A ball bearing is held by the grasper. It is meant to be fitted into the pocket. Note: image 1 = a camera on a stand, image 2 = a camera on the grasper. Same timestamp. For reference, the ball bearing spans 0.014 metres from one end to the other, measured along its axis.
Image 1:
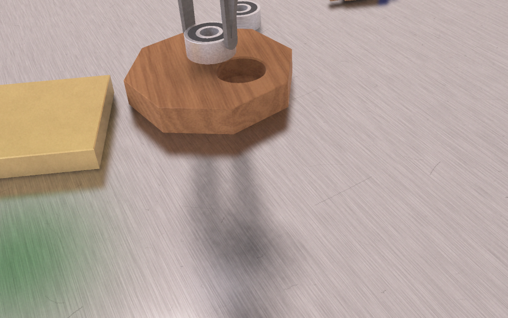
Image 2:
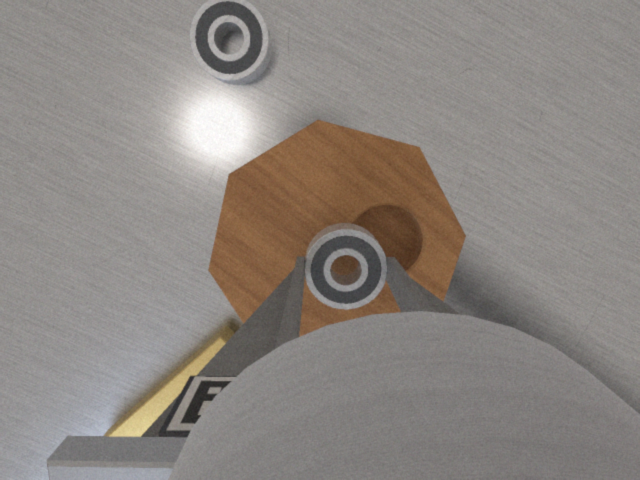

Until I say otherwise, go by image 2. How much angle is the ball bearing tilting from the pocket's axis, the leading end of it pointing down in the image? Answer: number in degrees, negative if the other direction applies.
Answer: 0.0
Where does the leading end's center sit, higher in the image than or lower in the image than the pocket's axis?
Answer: Lower
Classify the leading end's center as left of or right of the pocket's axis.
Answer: Left
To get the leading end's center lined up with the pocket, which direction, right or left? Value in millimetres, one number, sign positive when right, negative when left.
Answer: +19
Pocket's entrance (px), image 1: [240, 69]
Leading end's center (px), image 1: [211, 52]
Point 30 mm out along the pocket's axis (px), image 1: [237, 26]
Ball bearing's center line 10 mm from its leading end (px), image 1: [209, 38]
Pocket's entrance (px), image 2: [385, 242]
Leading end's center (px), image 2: [343, 261]
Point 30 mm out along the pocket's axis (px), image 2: [397, 259]
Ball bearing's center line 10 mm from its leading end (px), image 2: [345, 267]
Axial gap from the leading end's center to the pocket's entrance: 10 mm
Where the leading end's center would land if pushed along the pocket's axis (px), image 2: [342, 255]
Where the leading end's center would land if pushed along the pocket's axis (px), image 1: [212, 65]
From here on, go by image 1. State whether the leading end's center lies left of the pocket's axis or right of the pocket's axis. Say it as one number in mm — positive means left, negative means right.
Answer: +18
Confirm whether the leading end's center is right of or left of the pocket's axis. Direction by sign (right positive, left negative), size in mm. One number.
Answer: -18
